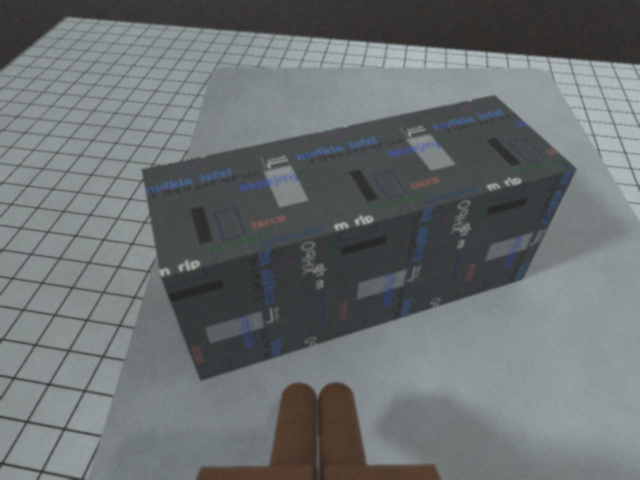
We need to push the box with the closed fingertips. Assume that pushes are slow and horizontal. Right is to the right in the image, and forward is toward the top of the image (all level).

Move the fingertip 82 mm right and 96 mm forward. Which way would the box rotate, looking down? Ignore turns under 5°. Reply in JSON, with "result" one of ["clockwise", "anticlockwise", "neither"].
{"result": "anticlockwise"}
